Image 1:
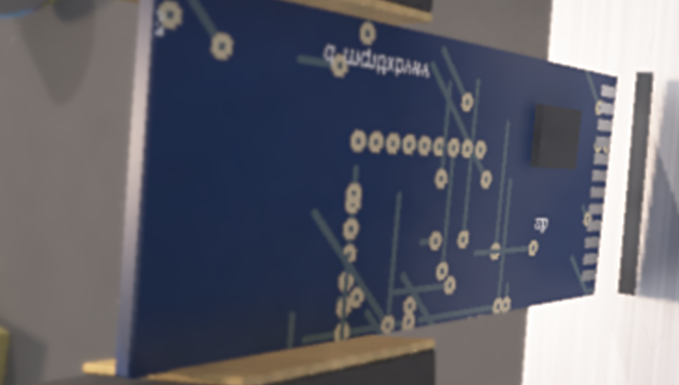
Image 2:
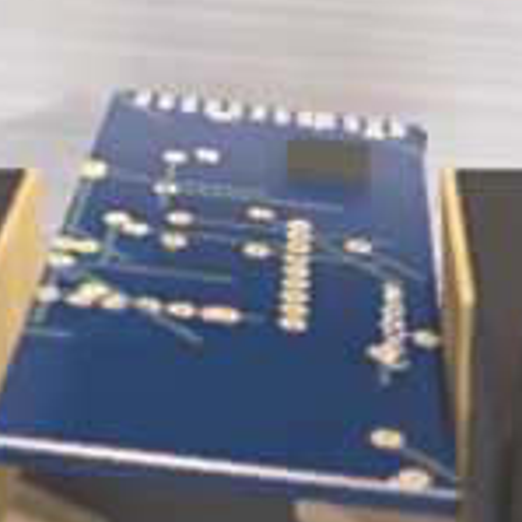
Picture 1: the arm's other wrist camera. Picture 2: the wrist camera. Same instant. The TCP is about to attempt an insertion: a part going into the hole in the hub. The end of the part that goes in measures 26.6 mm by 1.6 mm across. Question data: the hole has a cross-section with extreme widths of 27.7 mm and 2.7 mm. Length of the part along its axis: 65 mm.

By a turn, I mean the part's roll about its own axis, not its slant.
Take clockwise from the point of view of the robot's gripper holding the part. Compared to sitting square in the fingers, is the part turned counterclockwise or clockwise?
Clockwise

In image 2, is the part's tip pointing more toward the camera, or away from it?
Away

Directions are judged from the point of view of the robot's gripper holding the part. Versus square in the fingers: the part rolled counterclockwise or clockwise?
Clockwise
